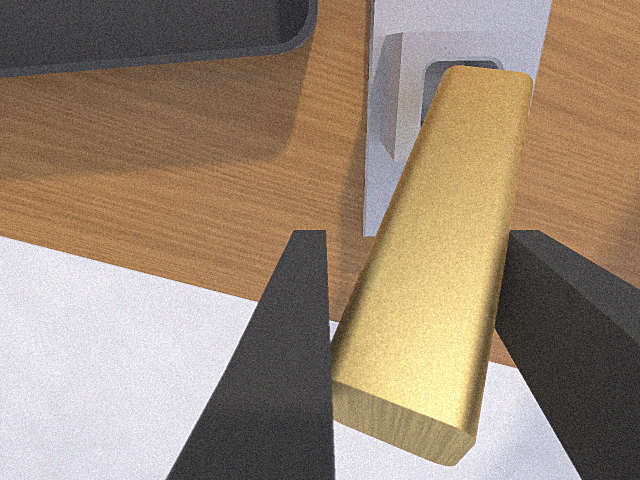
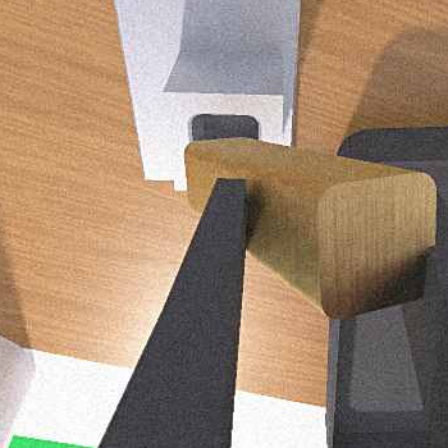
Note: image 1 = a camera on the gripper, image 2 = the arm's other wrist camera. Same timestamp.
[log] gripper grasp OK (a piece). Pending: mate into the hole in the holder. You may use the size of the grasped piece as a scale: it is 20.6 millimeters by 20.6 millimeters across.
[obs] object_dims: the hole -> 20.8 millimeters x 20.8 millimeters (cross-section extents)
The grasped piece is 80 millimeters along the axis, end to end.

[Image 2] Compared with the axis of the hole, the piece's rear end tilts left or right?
right

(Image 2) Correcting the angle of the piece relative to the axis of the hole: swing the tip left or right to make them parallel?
right

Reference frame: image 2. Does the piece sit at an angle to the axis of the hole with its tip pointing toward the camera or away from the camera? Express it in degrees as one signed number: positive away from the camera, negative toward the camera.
30

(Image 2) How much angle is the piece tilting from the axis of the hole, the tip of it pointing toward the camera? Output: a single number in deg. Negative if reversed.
-30

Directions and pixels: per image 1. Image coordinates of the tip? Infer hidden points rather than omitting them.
(479, 107)

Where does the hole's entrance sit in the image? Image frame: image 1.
(459, 100)

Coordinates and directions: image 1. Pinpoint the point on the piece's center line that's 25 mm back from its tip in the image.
(461, 171)

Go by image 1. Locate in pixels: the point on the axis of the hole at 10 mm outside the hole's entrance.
(471, 104)

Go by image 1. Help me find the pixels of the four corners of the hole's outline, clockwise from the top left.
(427, 61), (502, 60), (489, 136), (419, 137)

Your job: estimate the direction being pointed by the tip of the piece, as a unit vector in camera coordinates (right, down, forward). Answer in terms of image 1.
[0.39, -0.74, 0.56]

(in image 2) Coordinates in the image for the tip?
(220, 174)

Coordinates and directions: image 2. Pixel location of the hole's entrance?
(225, 145)

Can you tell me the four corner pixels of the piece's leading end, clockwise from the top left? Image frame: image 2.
(182, 142), (251, 136), (256, 204), (189, 214)

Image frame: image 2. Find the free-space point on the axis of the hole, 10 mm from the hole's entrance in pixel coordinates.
(222, 163)

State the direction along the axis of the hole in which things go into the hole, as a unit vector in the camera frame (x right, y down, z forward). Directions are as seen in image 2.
[0.00, -0.63, 0.78]

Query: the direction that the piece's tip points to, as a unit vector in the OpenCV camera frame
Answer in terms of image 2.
[-0.40, -0.21, 0.89]

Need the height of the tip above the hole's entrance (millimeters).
16

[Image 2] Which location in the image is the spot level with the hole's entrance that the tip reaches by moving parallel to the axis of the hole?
(225, 145)

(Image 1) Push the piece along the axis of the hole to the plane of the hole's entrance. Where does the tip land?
(459, 100)
